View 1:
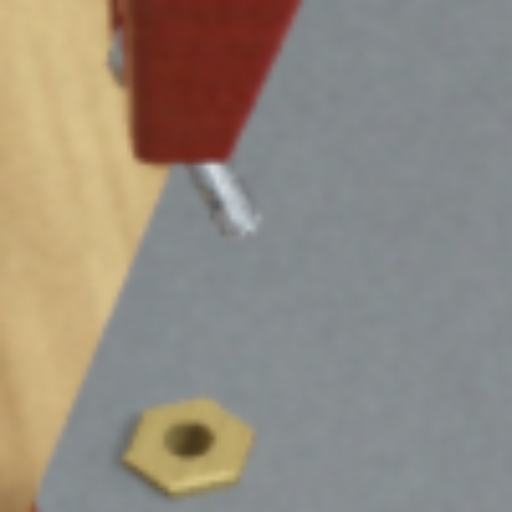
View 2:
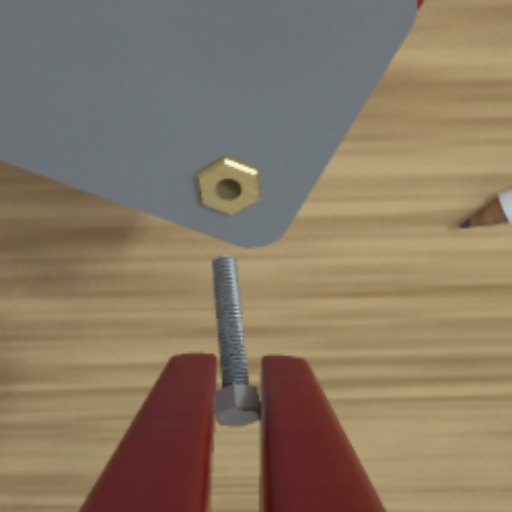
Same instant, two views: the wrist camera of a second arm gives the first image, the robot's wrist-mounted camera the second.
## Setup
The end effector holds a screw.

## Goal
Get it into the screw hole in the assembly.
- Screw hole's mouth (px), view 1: [188, 439]
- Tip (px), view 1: [240, 222]
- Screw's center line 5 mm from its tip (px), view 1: [216, 178]
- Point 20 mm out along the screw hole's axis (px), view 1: [176, 229]
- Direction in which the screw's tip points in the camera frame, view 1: [0.35, 0.57, 0.74]
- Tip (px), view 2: [223, 261]
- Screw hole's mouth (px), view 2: [228, 189]
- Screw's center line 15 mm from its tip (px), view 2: [235, 379]
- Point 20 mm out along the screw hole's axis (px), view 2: [223, 289]
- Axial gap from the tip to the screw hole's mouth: 19.9 mm
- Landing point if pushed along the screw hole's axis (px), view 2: [228, 162]
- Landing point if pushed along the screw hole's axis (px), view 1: [250, 431]
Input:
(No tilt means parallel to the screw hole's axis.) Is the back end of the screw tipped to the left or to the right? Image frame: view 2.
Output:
right
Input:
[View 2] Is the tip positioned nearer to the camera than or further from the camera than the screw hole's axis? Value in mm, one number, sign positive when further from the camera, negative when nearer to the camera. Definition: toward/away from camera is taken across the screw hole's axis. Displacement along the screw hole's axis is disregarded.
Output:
-4.3
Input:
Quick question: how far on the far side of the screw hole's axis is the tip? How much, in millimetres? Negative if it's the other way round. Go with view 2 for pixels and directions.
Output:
-4.3
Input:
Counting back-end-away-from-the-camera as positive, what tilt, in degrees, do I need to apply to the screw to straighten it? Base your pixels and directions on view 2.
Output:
-18 degrees
